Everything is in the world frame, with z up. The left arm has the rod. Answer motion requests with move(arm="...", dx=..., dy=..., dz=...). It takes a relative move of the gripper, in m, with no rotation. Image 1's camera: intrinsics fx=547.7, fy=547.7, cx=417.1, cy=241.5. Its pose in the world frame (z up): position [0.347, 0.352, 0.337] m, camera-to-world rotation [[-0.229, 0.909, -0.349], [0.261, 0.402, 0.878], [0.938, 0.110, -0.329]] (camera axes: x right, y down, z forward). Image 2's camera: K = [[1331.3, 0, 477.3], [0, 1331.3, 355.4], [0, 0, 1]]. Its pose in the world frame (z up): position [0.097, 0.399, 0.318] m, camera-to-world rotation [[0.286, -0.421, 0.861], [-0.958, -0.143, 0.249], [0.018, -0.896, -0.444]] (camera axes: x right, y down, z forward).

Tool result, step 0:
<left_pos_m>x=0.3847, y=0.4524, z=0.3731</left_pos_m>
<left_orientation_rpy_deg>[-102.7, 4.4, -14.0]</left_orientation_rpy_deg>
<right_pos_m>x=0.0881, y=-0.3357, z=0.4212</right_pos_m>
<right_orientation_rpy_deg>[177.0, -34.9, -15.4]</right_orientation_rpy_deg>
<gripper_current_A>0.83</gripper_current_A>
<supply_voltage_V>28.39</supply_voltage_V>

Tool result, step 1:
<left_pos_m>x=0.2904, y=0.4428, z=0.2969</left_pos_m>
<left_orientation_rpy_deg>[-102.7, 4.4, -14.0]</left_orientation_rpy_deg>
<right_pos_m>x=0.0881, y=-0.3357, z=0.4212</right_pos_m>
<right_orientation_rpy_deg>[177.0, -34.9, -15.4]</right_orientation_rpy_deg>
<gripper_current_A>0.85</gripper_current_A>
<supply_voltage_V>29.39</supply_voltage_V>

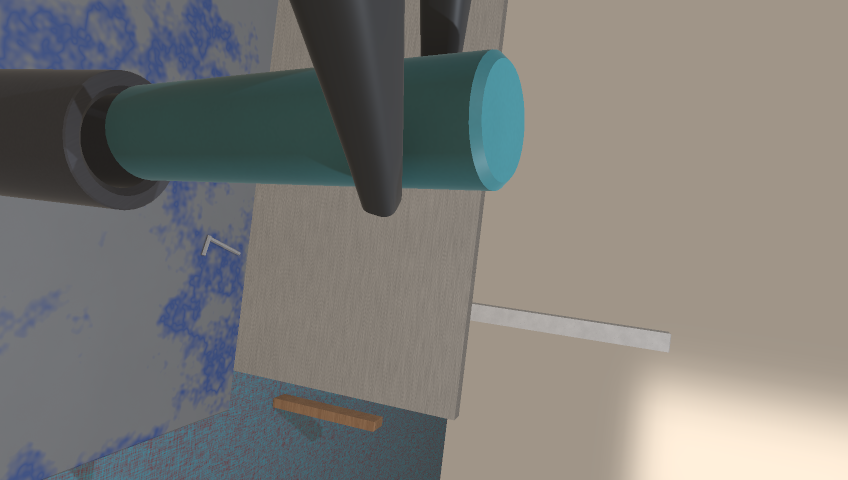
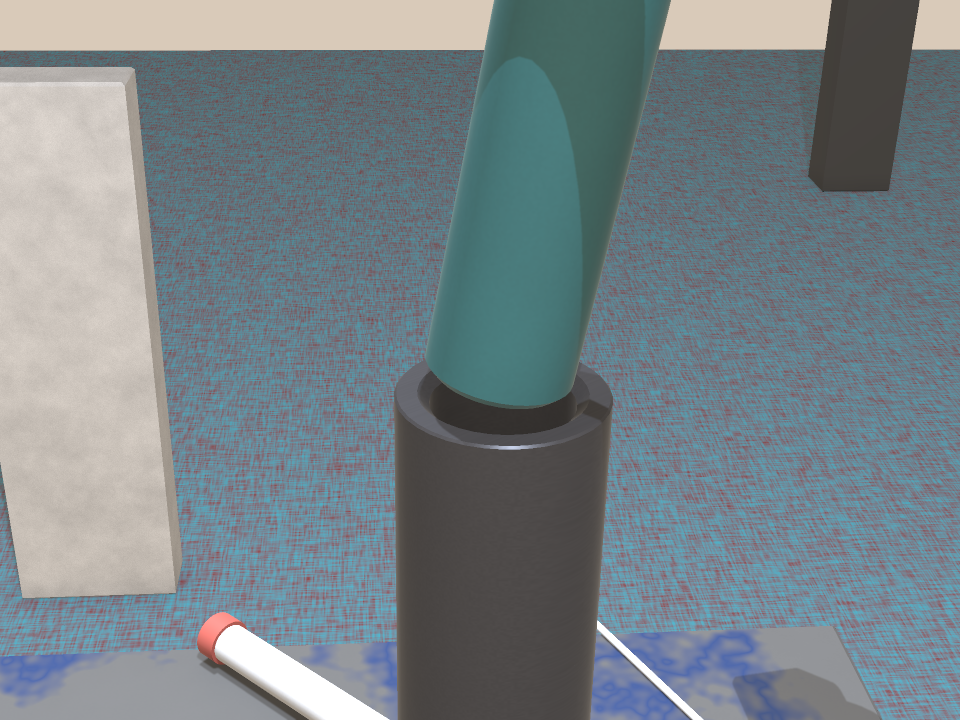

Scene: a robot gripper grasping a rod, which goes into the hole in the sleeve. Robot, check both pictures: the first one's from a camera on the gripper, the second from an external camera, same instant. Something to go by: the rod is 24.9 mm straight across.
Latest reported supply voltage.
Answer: 29.39 V

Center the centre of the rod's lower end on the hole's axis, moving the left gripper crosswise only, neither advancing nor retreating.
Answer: move(arm="left", dx=0.0031, dy=-0.0002, dz=0.0000)

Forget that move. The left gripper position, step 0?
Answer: x=0.3847, y=0.4524, z=0.3731

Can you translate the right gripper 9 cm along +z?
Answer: move(arm="right", dx=0.0000, dy=0.0000, dz=0.0900)
